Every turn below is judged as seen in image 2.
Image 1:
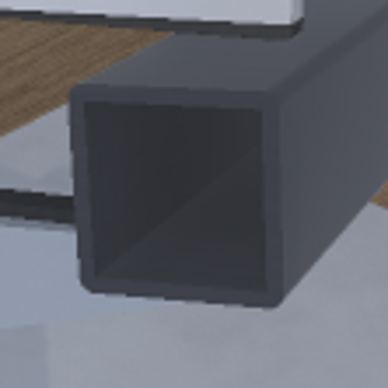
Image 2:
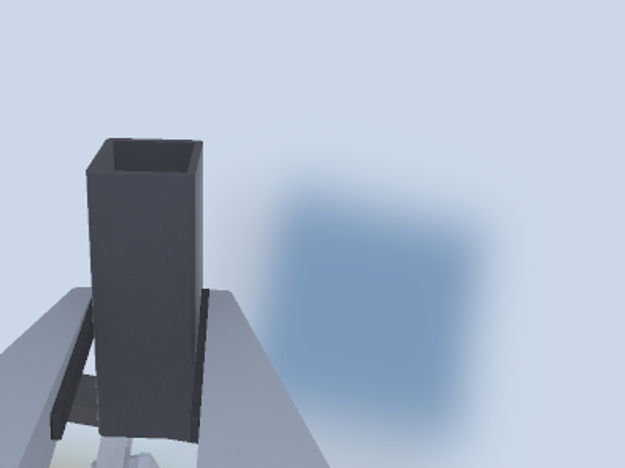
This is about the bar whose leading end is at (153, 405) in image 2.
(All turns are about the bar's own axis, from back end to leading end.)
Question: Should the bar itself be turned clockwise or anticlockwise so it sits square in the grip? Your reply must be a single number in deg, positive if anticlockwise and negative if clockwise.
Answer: 2
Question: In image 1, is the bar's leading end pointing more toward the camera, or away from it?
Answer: Toward
